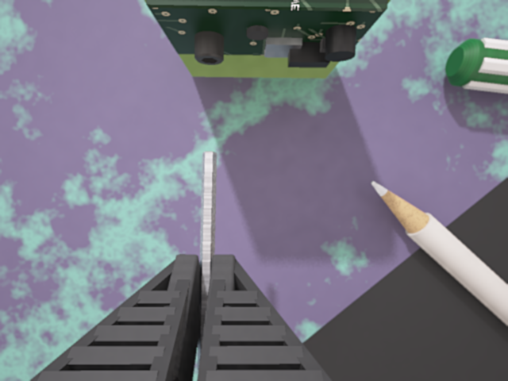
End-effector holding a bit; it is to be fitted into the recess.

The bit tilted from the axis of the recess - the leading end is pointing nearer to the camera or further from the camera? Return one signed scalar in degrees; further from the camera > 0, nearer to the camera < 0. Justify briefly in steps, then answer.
If it were straight, the bit would be seen about 87° from end-on
It's seen about 80° from end-on
Its tail end leans 87 - 80 = 7° nearer to the camera, so its leading end points further from the camera
Final answer: 7
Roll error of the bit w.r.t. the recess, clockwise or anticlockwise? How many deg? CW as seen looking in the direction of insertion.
Can't tell exactly from this view: somewhere between 12° clockwise and 20° anticlockwise. A closer look or another angle would help.
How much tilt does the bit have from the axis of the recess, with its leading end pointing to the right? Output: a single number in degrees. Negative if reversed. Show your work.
Leading end at [209, 152]
30 mm back along its center line: [206, 273]
If it were straight, that would be at [209, 269]
The difference has a component of 2.8 px to the left
At about 4.04 px/mm, that's 2.8 / 4.04 = 0.7 mm
Its tail end leans asin(0.7 / 30) = 1° that way, so its leading end points to the right
Final answer: 1
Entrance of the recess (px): [209, 60]
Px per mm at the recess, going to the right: 4.2
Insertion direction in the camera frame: [0.01, -1.00, -0.07]
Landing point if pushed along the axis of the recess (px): [209, 61]
